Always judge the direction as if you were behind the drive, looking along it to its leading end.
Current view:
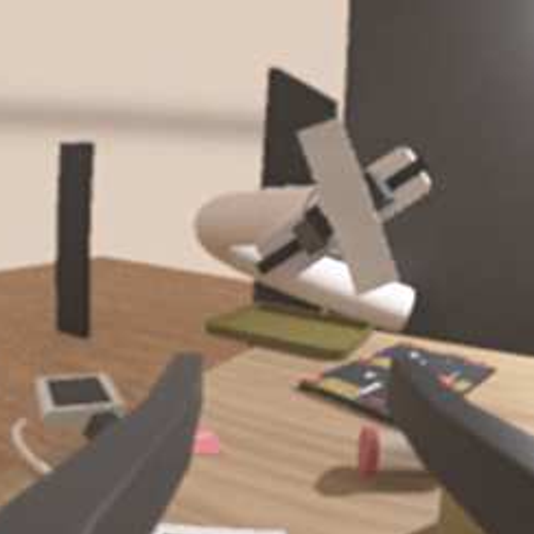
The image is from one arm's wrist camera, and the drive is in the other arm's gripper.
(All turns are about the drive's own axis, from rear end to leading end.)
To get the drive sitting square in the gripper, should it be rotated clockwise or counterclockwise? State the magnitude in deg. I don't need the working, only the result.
clockwise, 13 deg

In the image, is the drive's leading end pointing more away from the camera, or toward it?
toward

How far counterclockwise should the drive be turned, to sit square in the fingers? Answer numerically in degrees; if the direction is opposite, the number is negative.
-13
